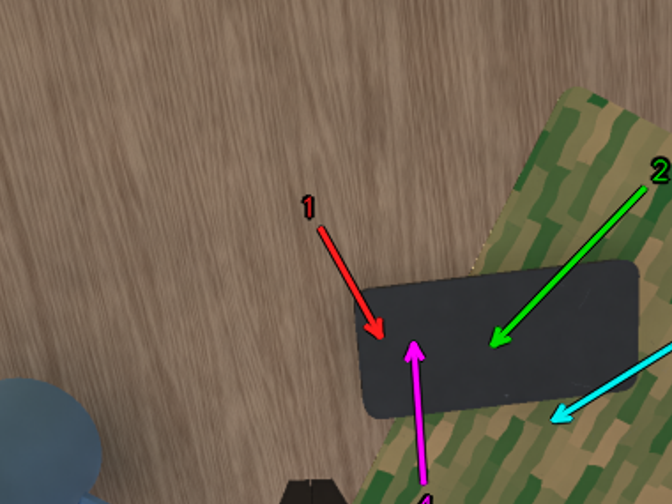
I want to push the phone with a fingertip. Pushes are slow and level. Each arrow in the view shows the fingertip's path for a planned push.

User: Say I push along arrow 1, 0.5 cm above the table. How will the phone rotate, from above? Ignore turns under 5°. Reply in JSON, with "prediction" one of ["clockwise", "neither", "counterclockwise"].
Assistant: {"prediction": "counterclockwise"}
